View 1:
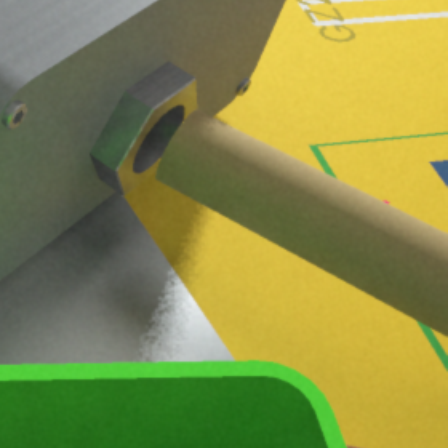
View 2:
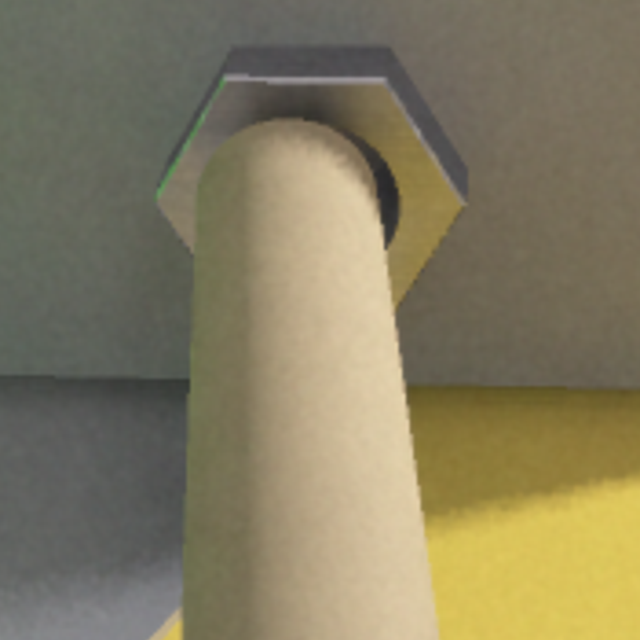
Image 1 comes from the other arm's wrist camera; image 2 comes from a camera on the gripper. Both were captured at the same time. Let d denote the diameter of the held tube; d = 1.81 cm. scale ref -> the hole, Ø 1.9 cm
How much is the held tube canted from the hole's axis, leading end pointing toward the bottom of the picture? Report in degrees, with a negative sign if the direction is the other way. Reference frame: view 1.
+6
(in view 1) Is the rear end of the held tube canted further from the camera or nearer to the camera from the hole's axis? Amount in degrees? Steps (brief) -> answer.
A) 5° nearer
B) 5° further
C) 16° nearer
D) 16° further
If it were straight, the held tube would be seen about 73° from end-on
It's seen about 78° from end-on
Its rear end leans 78 - 73 = 5° further from the camera, so its leading end points nearer to the camera
So: B
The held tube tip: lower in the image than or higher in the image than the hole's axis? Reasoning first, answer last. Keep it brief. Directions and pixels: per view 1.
Leading end at (177, 145), hole at (158, 140)
Gap along the axis ≈ 5.5 mm
Pushed straight in, it lands at (158, 133)
Its miss has a component of 5.4 px toward the top of the picture
Scale that way ≈ 4.42 px/mm
Offset = 5.4 / 4.42 = 1.2 mm
So: Higher
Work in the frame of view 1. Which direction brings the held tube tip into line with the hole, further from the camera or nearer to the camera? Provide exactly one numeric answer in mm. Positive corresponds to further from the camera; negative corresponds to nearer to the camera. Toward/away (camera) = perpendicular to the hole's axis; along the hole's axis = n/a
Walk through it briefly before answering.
View 1: leading end at (177, 145), hole at (158, 140)
View 2: leading end at (286, 201), hole at (308, 204)
Let g be the gap along the axis, d the offset away from view 1's camera, and s the offset downward in view 1
s ≈ -1.2 mm
In view 1 it looks 4.2 mm out along the axis: 0.95 g + 0.31 d = 4.2
In view 2 it looks -2.2 mm across the axis (right is positive): 0.86 d - 0.51 s = -2.2
Solving: g = 5.5 mm, d = -3.3 mm
So: +3.3
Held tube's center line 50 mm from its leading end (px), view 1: (385, 253)
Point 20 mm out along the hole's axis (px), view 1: (228, 185)
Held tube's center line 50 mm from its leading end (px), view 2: (301, 489)
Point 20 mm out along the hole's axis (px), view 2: (288, 302)
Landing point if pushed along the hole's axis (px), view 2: (292, 176)
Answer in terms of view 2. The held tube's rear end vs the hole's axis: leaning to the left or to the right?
Right
